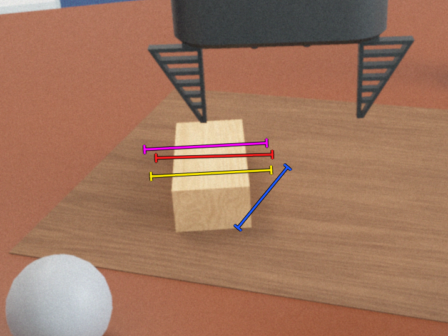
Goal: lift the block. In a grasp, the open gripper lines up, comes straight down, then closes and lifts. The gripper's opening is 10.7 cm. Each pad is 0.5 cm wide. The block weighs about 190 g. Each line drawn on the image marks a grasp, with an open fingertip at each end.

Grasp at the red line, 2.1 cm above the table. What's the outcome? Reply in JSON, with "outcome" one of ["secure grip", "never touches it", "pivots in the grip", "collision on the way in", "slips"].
{"outcome": "secure grip"}
